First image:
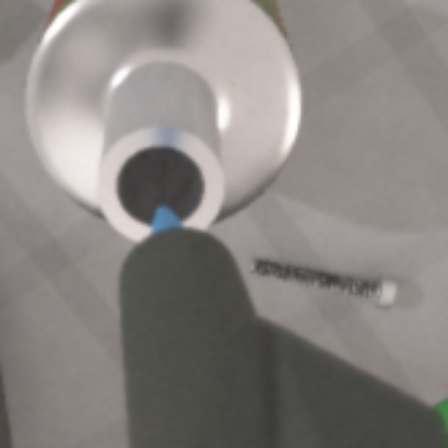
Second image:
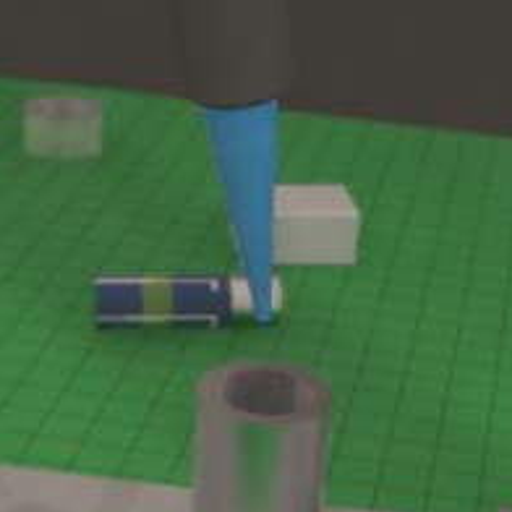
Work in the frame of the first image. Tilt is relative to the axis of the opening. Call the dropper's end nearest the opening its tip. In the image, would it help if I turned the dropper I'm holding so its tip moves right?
Yes
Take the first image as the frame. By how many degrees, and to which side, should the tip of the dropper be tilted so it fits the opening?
4° to the right
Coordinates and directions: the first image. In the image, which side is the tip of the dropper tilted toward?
Left
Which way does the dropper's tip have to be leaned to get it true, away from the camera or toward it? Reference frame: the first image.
Toward
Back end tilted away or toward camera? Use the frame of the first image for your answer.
toward
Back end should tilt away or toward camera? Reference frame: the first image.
away
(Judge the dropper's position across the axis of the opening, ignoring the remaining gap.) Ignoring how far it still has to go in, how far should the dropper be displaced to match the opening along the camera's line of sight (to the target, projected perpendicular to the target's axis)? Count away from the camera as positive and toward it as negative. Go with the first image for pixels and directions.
+0.8 mm
